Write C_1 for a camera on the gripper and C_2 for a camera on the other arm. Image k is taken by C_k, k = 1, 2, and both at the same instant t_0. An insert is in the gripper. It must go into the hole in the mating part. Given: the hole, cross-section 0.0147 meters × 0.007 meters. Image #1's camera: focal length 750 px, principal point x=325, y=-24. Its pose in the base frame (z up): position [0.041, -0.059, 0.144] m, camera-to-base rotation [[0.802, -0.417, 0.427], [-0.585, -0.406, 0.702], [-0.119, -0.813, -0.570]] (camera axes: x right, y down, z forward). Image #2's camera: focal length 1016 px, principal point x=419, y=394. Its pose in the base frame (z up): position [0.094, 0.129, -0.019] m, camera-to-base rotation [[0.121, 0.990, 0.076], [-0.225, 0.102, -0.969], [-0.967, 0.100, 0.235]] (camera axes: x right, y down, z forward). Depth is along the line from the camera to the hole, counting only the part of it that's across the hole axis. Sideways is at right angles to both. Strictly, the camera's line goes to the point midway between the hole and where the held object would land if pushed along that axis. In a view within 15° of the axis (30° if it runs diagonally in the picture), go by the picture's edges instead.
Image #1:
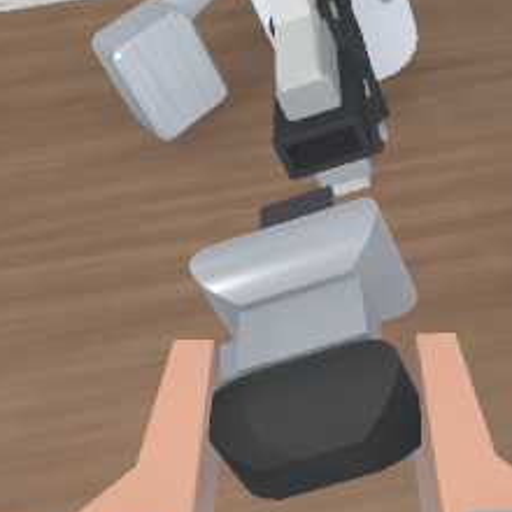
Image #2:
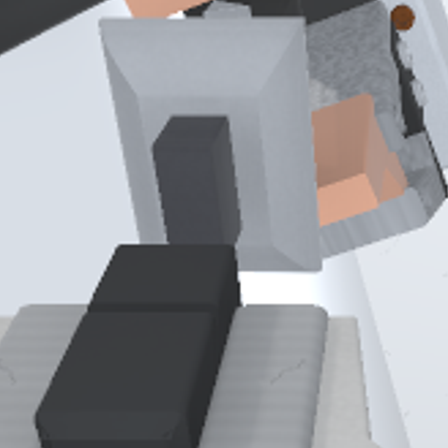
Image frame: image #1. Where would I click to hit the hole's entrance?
x=324, y=150

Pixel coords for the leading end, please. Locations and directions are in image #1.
x=301, y=207

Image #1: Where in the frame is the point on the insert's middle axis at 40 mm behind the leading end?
x=317, y=420

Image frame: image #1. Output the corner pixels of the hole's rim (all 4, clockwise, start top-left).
x=284, y=148, x=351, y=127, x=362, y=151, x=297, y=172

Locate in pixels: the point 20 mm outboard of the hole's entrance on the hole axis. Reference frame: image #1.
x=328, y=222

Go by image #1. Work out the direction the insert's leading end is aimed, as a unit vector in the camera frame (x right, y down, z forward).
[-0.08, -0.48, 0.87]

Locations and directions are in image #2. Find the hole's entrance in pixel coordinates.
x=189, y=325

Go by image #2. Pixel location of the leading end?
x=189, y=209

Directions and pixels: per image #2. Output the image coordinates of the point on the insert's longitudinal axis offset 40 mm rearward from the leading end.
x=251, y=89

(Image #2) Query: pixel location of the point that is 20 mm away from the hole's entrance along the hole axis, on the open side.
x=220, y=230

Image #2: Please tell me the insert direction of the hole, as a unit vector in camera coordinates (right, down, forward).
[0.00, 0.61, -0.80]

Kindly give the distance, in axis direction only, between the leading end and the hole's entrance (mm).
17 mm

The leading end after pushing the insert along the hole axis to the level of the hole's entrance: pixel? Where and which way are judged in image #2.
x=158, y=288

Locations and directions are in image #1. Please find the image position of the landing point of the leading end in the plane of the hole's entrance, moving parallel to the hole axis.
x=300, y=148

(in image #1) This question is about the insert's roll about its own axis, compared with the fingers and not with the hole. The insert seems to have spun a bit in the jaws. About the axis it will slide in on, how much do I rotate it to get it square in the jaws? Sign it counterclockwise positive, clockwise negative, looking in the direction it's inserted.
-19°

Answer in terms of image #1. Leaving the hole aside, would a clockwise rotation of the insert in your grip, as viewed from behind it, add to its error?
No

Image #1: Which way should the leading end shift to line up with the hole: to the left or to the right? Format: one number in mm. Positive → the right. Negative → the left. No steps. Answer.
+5

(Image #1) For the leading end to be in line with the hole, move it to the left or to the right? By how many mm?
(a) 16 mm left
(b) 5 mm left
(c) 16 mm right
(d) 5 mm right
d

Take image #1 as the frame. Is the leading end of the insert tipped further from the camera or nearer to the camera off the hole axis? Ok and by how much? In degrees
Nearer, 1 degree

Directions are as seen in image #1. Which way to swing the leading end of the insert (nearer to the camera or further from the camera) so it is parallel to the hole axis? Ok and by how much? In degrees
Further, 1 degree

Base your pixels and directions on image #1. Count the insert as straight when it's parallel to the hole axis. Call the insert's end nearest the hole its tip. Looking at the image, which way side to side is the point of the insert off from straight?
Left

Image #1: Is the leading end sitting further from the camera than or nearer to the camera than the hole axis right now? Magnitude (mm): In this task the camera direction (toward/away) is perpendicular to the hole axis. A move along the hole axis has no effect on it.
Nearer, 1 mm

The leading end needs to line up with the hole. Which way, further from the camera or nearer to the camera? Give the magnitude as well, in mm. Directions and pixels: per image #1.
Further, 1 mm

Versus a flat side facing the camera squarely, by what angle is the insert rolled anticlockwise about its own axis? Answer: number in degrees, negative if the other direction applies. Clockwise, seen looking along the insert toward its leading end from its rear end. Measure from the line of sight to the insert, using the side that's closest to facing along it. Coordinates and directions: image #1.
+17
